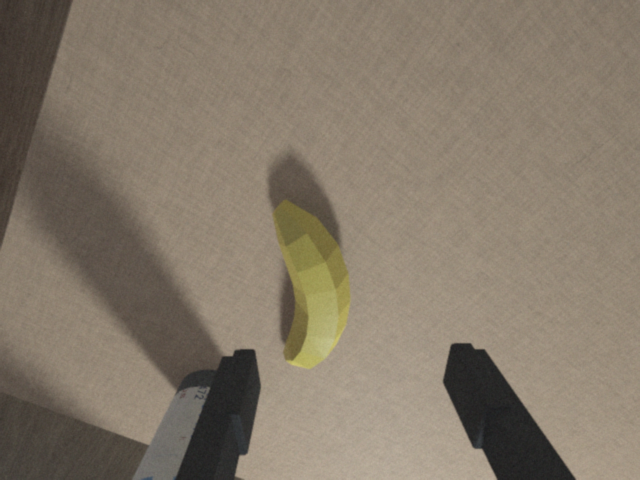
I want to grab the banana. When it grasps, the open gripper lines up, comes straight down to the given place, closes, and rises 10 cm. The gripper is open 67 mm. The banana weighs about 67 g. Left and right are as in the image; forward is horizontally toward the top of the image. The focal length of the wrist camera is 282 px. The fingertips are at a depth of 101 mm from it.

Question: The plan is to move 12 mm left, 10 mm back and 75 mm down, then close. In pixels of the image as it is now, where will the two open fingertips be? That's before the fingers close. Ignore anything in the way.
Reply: [263, 279] and [372, 276]

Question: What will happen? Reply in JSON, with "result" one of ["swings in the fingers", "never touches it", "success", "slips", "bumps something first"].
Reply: {"result": "success"}

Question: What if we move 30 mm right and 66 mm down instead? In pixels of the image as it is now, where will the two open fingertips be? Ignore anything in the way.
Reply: [332, 271] and [450, 268]

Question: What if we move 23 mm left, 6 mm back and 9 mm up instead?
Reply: [185, 403] and [384, 398]
